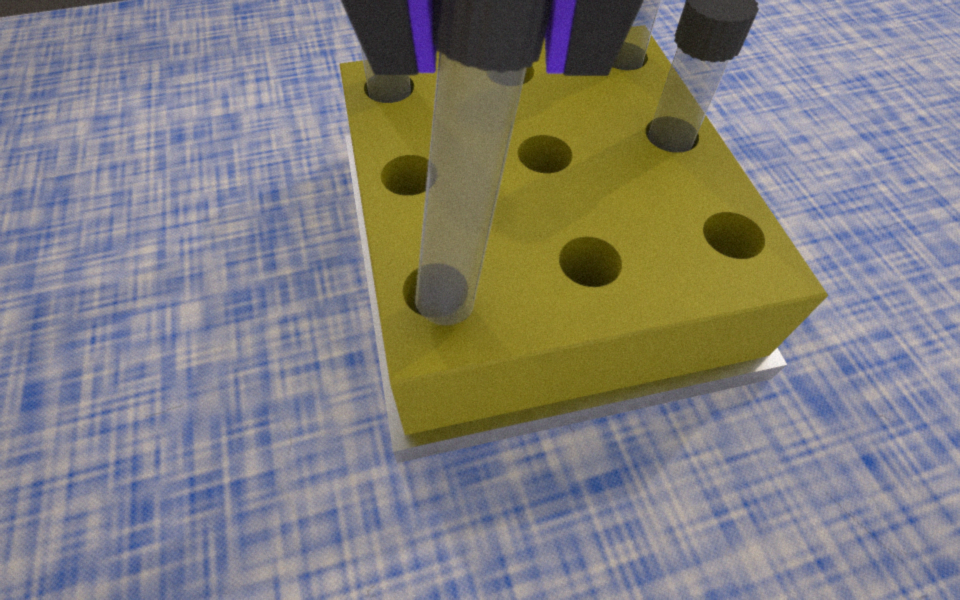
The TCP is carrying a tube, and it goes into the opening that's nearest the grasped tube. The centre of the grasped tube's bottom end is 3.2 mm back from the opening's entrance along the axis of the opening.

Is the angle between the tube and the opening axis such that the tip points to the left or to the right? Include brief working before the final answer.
Tip at (444, 304)
50 mm back along its center line: (477, 92)
If it were straight, that would be at (430, 116)
The difference has a component of 50.8 px to the right
At about 6.84 px/mm, that's 50.8 / 6.84 = 7.4 mm
Its top leans asin(7.4 / 50) = 9° that way, so its tip points to the left
Answer: left
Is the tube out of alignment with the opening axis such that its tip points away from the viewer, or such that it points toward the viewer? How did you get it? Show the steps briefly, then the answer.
Tip at (444, 304)
50 mm back along its center line: (477, 92)
If it were straight, that would be at (430, 116)
The difference has a component of 26.0 px away from the viewer
At about 4.48 px/mm, that's 26.0 / 4.48 = 5.8 mm
Its top leans asin(5.8 / 50) = 7° that way, so its tip points toward the viewer
Answer: toward
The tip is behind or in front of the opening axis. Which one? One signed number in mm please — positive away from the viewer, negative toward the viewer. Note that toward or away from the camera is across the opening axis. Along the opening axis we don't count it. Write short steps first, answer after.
Tip at (444, 304), opening at (435, 289)
Gap along the axis ≈ 3.2 mm
Pushed straight in, it lands at (444, 312)
Its miss has a component of 23.3 px toward the viewer
Scale that way ≈ 3.74 px/mm
Offset = 23.3 / 3.74 = 6.2 mm
Answer: -6.2
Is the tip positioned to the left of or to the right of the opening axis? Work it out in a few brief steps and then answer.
Tip at (444, 304), opening at (435, 289)
Gap along the axis ≈ 3.2 mm
Pushed straight in, it lands at (444, 312)
Its miss has a component of 7.3 px to the right
Scale that way ≈ 4.46 px/mm
Offset = 7.3 / 4.46 = 1.6 mm
Answer: right
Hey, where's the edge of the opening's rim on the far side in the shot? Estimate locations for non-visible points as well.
(433, 263)
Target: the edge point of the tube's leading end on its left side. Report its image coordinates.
(418, 304)
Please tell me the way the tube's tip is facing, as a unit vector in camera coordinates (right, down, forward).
[-0.15, 0.64, 0.75]
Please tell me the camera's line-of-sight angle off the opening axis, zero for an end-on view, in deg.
34°
